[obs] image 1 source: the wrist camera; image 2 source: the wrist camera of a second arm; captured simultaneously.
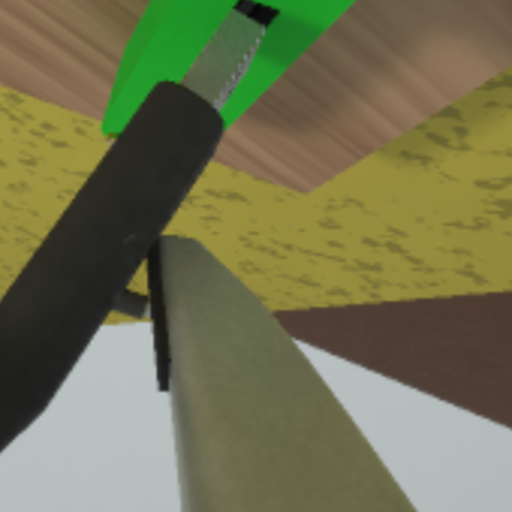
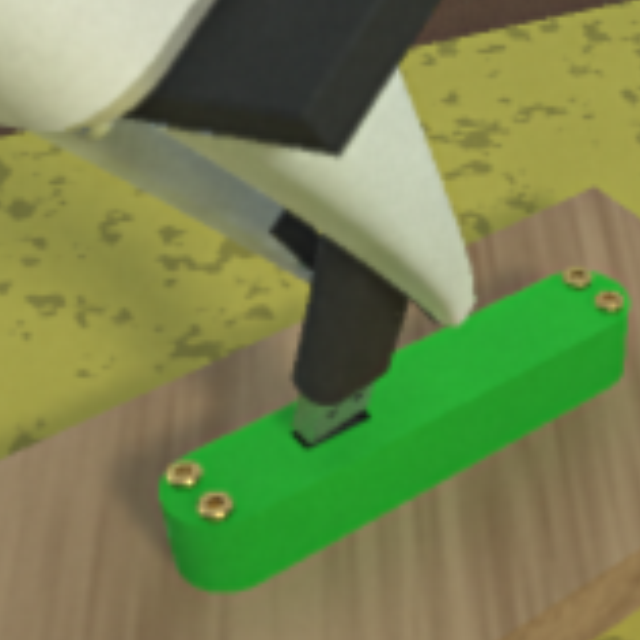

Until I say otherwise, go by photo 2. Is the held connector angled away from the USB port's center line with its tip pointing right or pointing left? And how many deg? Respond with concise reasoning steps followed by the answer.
Tip at (330, 416)
30 mm back along its center line: (360, 295)
If it were straight, that would be at (313, 257)
The difference has a component of 43.2 px right
At about 7.28 px/mm, that's 43.2 / 7.28 = 5.9 mm
Its rear end leans asin(5.9 / 30) = 11° that way, so its tip points left
Answer: left, 11°
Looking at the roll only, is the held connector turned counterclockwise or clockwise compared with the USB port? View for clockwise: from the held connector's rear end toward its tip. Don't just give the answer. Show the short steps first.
Across its tip, its midline runs from (320, 406) to (340, 425)
Matched to the USB port, that would run from (321, 405) to (338, 426)
So it's rolled about 8° counterclockwise
Answer: counterclockwise
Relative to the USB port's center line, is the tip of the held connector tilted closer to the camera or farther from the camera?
farther
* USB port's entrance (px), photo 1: (244, 24)
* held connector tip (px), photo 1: (241, 38)
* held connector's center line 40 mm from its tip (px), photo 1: (41, 329)
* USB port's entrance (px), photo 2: (331, 425)
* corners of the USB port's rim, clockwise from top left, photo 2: (288, 434), (354, 400), (373, 416), (307, 450)
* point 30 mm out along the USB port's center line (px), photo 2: (314, 269)
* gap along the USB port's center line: 2.0 mm
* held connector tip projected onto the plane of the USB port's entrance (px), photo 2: (331, 425)
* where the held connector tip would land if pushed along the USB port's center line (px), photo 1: (244, 23)
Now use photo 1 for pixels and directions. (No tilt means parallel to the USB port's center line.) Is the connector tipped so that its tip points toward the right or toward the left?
Its tip points toward the right.
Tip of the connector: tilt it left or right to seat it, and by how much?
Left by 18°
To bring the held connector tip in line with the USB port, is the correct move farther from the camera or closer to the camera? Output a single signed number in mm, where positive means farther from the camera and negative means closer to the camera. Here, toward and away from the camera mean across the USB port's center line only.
0.1
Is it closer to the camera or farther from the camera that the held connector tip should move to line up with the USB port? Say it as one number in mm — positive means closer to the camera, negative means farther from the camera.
-0.1
